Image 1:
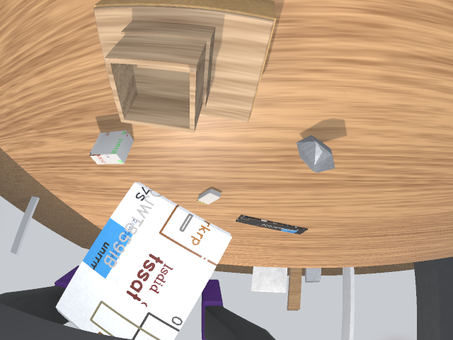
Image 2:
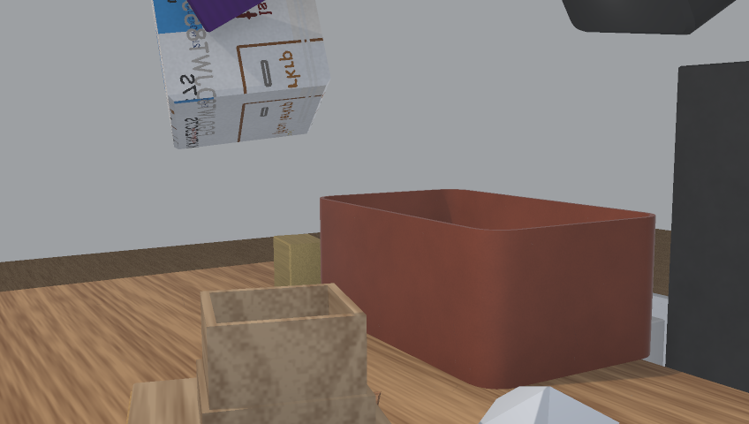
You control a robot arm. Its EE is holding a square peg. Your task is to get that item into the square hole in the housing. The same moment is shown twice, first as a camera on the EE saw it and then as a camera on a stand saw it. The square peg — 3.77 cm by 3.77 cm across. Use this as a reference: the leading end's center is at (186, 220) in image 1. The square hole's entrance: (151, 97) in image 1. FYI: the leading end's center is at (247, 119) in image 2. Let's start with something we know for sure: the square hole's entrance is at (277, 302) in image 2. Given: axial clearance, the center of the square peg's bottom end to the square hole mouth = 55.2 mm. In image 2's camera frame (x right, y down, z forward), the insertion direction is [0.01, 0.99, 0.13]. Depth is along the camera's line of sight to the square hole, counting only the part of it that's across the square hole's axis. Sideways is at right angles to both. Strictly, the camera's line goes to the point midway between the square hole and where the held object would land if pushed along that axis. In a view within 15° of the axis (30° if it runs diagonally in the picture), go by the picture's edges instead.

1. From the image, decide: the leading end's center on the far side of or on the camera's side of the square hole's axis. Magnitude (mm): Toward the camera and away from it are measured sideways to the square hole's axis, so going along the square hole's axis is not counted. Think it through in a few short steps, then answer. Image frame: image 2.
Image 2: leading end at (247, 119), square hole at (277, 302)
Image 1: leading end at (186, 220), square hole at (151, 97)
Let g be the gap along the axis, d the offset away from image 2's camera, and s the offset to the right in image 2
s ≈ -7.0 mm
In image 2 it looks 46.5 mm out along the axis: 0.97 g + 0.23 d = 46.5
In image 1 it looks 31.3 mm across the axis (right is positive): -0.95 d - 0.33 s = 31.3
Solving: g = 55.2 mm, d = -30.5 mm
Final answer: 30.5 mm to the camera's side
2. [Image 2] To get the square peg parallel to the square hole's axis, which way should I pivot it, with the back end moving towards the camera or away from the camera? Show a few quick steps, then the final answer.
If it were straight, the square peg would be seen about 90° from end-on
It's seen about 109° from end-on
Its back end leans 109 - 90 = 19° away from the camera, so its leading end points towards the camera
Final answer: towards
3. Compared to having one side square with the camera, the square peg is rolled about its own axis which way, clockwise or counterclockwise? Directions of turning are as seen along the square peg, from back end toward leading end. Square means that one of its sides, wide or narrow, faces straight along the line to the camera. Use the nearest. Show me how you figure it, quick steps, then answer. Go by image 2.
Across its leading end, its midline runs from (176, 127) to (315, 111)
Square to the camera, that would run from (177, 130) to (316, 108)
So it's rolled about 7° counterclockwise
Final answer: counterclockwise
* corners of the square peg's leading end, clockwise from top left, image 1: (139, 182), (230, 233), (222, 249), (156, 212)
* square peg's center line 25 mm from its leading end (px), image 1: (153, 274)
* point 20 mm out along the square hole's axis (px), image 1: (138, 126)
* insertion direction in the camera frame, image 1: [0.13, -0.83, 0.55]
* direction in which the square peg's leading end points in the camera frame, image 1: [0.46, -0.77, 0.43]
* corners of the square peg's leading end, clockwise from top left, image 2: (174, 101), (326, 85), (306, 133), (178, 149)
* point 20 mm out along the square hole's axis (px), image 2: (276, 237)
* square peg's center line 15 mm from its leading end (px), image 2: (238, 64)
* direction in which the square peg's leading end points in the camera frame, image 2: [0.20, 0.96, -0.18]
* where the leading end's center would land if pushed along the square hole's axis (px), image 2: (253, 330)
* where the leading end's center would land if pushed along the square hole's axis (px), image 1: (208, 120)
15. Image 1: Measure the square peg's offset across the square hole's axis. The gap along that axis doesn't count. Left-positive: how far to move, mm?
31.4 mm
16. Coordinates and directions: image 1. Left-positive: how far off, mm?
-31.4 mm
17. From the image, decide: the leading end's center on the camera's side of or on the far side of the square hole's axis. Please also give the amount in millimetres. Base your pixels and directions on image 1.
2.0 mm to the far side
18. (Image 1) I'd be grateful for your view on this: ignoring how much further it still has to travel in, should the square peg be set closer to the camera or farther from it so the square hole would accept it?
closer
